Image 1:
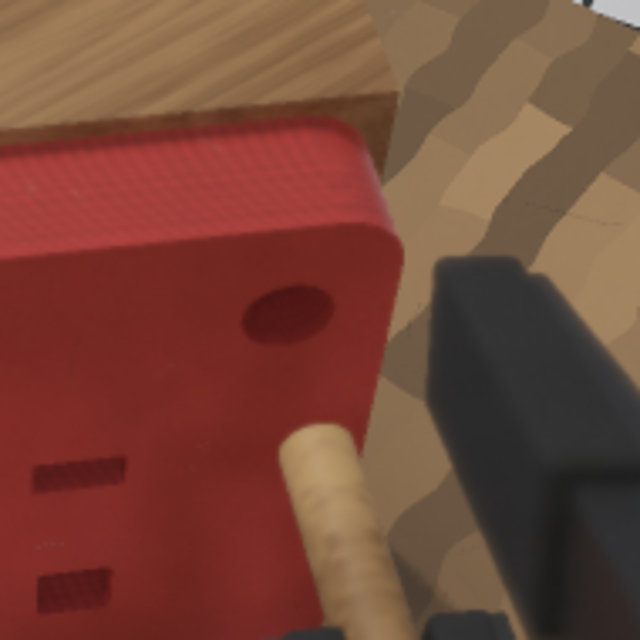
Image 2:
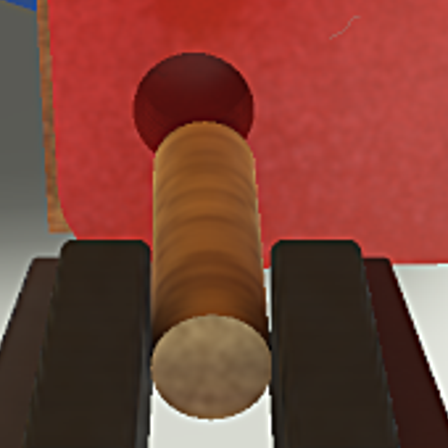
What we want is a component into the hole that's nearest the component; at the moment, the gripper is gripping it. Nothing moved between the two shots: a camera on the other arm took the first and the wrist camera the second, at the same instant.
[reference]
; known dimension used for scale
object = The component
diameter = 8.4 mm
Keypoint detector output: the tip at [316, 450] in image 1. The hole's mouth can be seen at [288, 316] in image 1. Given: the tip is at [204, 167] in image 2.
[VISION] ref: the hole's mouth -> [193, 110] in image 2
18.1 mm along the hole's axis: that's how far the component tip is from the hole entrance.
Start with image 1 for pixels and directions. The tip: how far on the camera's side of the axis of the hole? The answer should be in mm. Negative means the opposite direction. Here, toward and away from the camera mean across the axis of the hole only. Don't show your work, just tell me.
-0.6
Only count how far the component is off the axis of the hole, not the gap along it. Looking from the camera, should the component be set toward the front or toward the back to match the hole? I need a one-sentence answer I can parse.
It should be set toward the front.
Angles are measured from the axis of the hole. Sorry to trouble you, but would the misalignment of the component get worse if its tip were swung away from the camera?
Yes
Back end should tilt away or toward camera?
away
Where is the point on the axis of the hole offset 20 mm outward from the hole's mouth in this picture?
[330, 458]
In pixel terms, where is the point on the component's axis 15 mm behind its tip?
[350, 559]
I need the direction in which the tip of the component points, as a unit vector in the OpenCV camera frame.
[-0.13, -0.62, 0.77]
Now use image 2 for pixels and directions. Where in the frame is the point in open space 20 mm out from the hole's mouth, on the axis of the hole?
[191, 186]
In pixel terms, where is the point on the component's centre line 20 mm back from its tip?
[208, 287]
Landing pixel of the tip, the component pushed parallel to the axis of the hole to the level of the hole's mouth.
[204, 100]
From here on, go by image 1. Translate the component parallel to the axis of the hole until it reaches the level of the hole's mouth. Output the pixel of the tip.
[278, 322]
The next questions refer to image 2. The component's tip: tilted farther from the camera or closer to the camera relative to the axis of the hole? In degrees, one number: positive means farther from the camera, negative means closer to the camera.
-6
